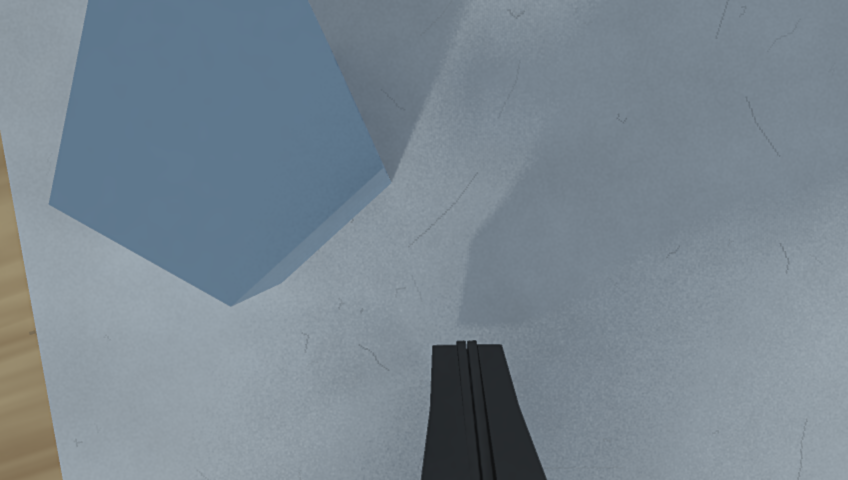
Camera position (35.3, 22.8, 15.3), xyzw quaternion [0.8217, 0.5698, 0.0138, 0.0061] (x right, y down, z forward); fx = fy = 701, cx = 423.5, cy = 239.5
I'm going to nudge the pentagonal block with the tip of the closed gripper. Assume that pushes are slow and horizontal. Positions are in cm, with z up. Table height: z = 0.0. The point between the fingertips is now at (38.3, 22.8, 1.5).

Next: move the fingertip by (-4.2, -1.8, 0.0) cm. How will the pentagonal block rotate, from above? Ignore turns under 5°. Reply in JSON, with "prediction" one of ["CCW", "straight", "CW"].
{"prediction": "straight"}

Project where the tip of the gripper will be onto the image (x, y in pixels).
(306, 198)
